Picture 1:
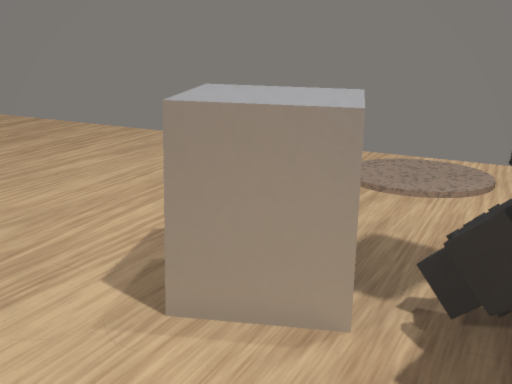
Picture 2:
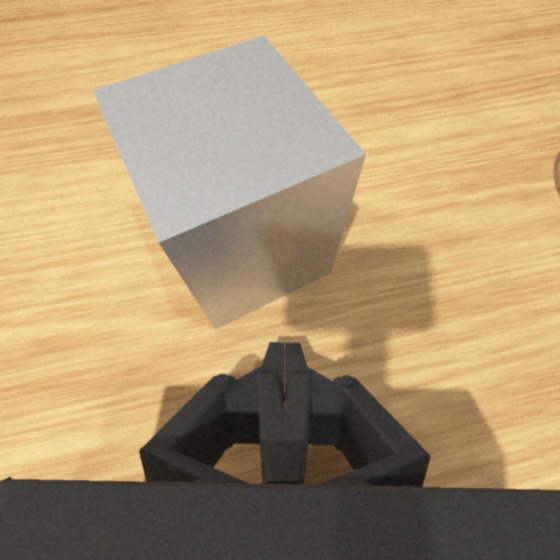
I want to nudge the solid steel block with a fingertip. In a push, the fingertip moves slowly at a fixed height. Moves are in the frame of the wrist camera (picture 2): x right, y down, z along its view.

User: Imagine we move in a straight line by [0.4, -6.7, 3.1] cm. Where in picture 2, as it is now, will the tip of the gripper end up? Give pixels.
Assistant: [292, 216]

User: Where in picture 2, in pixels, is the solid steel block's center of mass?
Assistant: [236, 200]

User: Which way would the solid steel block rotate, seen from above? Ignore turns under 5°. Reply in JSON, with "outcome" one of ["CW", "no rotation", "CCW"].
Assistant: {"outcome": "CCW"}

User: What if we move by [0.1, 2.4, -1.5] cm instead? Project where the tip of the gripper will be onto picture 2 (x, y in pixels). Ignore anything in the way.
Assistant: [286, 441]
